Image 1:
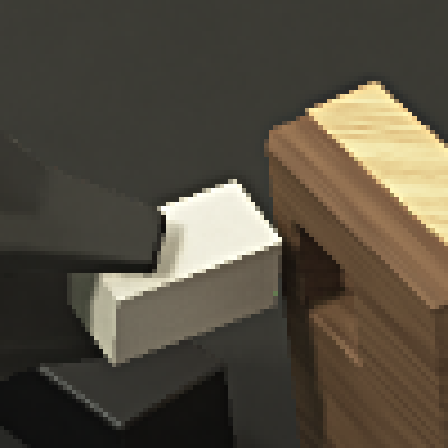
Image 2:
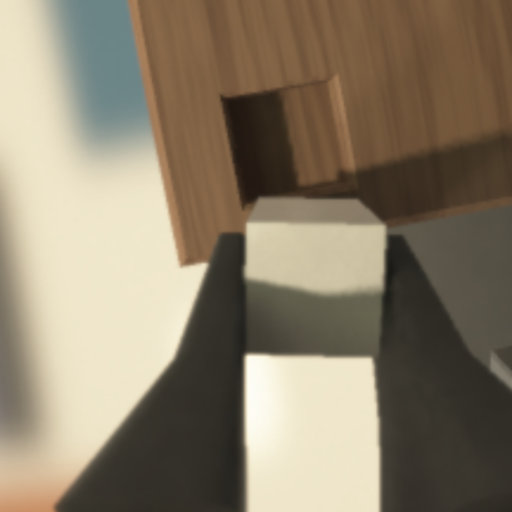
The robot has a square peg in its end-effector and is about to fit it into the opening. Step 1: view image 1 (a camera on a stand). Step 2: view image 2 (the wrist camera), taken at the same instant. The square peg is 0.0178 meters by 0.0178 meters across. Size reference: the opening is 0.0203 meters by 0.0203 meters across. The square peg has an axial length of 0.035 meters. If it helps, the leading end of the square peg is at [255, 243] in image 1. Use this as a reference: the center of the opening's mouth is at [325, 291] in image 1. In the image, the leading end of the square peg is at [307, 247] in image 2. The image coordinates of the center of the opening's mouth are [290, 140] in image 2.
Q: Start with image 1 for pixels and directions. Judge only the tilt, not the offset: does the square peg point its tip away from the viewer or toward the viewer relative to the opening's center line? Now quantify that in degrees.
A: Away, 3°
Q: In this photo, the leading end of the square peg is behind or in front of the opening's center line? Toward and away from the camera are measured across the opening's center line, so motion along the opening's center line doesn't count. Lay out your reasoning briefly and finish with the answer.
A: Tip at [255, 243], opening at [325, 291]
Gap along the axis ≈ 3.7 mm
Pushed straight in, it lands at [272, 236]
Its miss has a component of 25.9 px away from the viewer
Scale that way ≈ 1.85 px/mm
Offset = 25.9 / 1.85 = 14.0 mm
Answer: Behind
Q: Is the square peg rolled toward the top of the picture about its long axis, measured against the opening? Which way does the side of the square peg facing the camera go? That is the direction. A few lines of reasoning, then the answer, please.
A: Across its tip, its midline runs from [232, 212] to [279, 274]
Matched to the opening, that would run from [232, 219] to [279, 267]
So it's rolled about 11° toward the bottom of the picture
Answer: No
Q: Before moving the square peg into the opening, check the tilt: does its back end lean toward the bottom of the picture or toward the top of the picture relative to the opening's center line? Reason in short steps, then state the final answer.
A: Tip at [255, 243]
30 mm back along its center line: [115, 293]
If it were straight, that would be at [116, 303]
The difference has a component of 8.9 px toward the top of the picture
At about 5.36 px/mm, that's 8.9 / 5.36 = 1.7 mm
Its back end leans asin(1.7 / 30) = 3° that way, so its tip points toward the bottom of the picture
Answer: Up
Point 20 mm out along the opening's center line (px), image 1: [232, 332]
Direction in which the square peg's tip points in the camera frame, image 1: [0.81, -0.31, 0.50]
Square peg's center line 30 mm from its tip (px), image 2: [313, 284]
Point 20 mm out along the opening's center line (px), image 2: [299, 139]
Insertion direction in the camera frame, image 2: [-0.01, -0.15, 0.99]
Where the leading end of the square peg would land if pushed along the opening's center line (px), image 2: [305, 244]
